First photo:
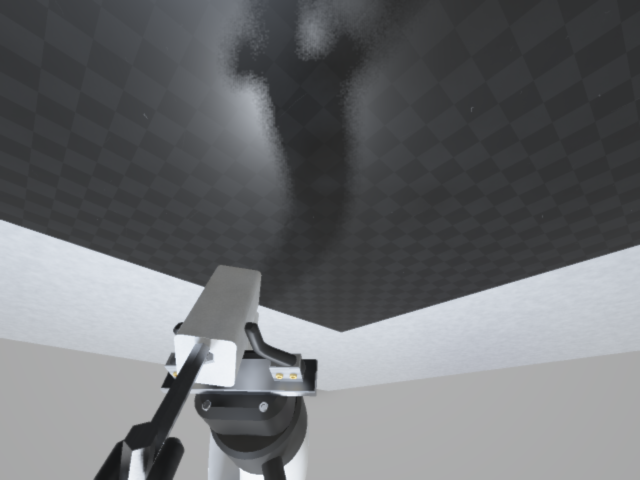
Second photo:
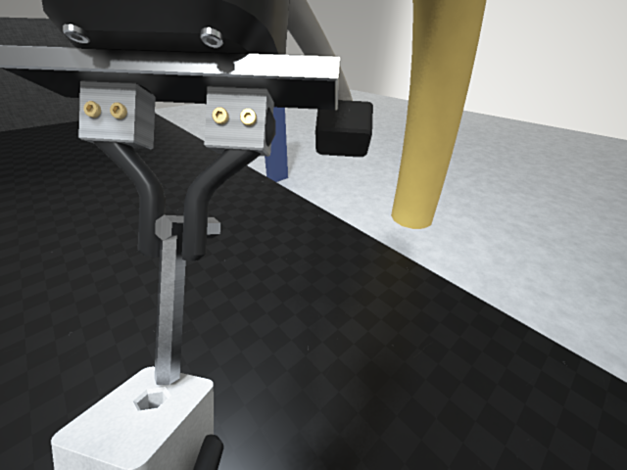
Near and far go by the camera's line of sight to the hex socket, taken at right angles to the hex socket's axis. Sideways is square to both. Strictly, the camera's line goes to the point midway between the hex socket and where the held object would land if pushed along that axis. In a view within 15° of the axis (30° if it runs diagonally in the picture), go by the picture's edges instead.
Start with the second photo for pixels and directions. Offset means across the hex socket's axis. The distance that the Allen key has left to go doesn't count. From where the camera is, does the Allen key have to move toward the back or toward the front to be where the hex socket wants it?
front
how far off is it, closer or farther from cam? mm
farther, 5.3 mm
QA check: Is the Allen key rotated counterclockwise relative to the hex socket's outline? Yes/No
No
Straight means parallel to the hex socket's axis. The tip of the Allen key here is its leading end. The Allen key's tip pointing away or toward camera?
toward
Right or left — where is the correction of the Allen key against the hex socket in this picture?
Left
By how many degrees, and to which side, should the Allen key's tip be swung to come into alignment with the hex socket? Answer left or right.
4 degrees, right
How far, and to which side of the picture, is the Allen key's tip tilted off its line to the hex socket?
4° to the left
